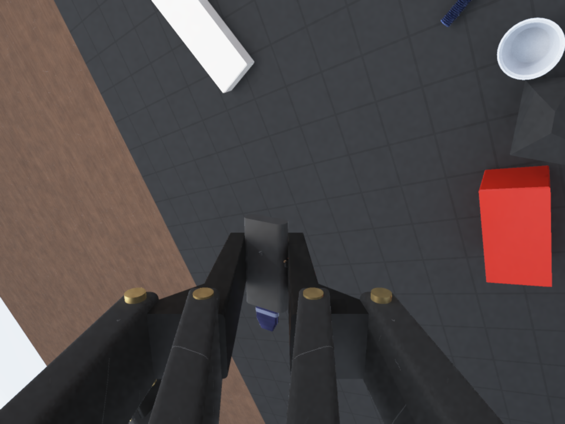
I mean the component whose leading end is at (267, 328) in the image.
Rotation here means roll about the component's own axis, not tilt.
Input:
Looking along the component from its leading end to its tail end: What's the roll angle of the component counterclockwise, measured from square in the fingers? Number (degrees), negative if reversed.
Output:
30.3
